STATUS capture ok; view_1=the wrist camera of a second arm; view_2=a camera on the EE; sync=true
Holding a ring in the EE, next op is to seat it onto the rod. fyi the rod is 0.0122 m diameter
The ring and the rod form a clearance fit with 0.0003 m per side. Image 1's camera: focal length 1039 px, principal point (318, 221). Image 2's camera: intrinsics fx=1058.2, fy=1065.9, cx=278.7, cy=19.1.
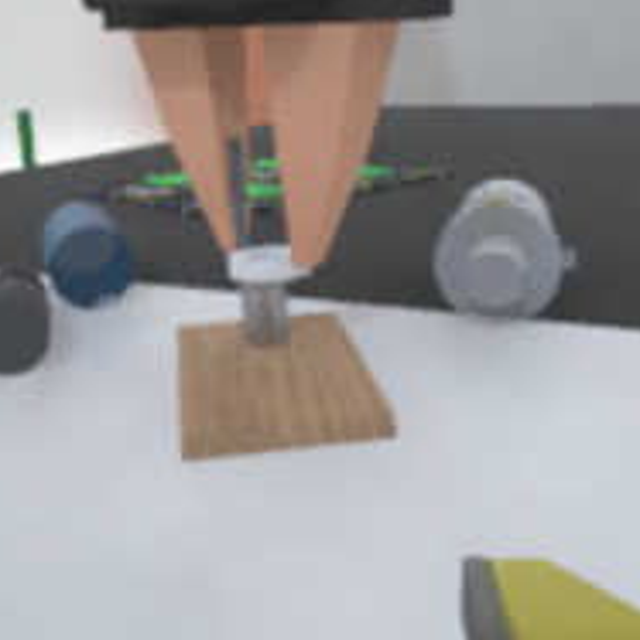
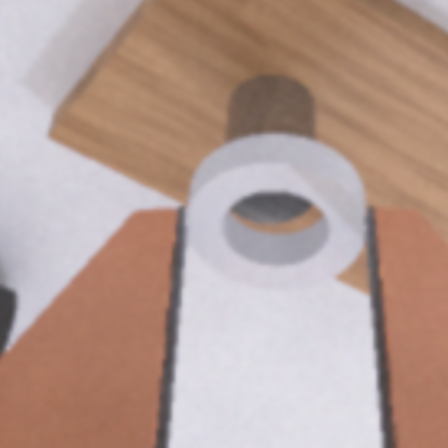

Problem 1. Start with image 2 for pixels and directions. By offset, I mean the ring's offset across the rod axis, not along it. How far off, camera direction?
2.0 mm too close to the camera.
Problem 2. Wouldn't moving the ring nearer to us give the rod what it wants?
No
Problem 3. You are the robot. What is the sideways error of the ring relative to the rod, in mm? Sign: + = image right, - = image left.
+1.1 mm
